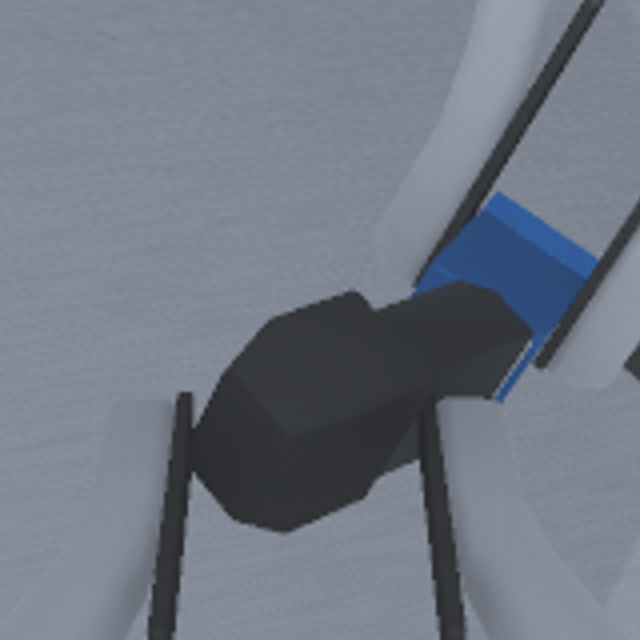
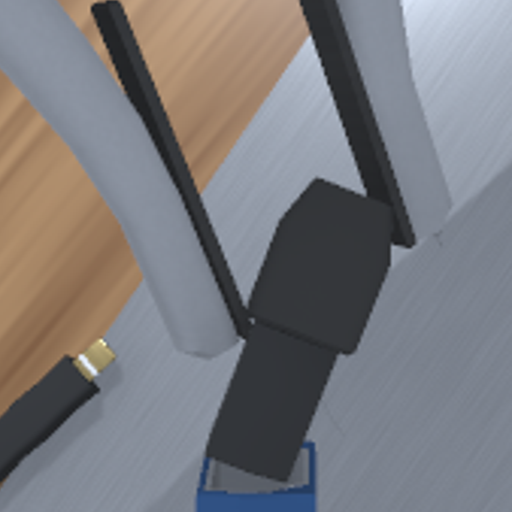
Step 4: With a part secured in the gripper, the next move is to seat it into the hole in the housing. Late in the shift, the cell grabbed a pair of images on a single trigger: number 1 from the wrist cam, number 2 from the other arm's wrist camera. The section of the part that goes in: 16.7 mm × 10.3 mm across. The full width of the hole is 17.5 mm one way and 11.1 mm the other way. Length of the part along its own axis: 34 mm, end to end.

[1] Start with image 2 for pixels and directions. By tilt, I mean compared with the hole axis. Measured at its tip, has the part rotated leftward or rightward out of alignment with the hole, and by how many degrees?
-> Leftward, 21°

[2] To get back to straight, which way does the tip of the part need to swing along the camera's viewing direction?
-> Away from the camera

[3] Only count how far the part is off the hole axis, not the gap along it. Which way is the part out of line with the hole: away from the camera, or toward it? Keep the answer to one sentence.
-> It is out of line toward the camera.

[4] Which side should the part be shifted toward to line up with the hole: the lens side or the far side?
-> the far side

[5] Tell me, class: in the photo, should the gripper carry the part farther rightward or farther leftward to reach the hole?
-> It should carry it farther rightward.

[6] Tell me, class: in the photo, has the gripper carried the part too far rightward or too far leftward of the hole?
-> It has carried it too far leftward.
